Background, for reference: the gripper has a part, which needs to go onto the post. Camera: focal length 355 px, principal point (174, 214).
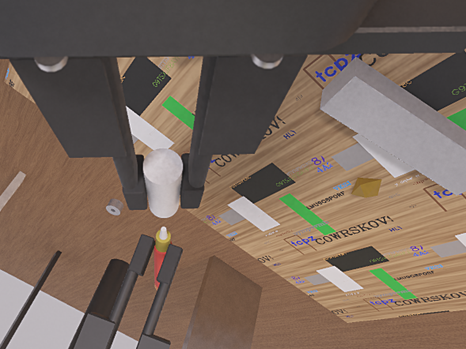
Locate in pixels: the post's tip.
(163, 229)
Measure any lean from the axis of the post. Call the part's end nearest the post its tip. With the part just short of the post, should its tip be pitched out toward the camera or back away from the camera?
Out toward the camera
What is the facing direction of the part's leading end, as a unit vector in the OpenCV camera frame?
[-0.02, 0.27, 0.96]
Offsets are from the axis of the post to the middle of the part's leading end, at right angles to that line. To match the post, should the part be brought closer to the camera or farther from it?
Closer
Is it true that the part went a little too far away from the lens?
Yes
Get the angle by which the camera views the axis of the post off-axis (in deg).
22 deg
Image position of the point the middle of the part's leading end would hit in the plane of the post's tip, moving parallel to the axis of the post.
(163, 225)
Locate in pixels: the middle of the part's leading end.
(163, 203)
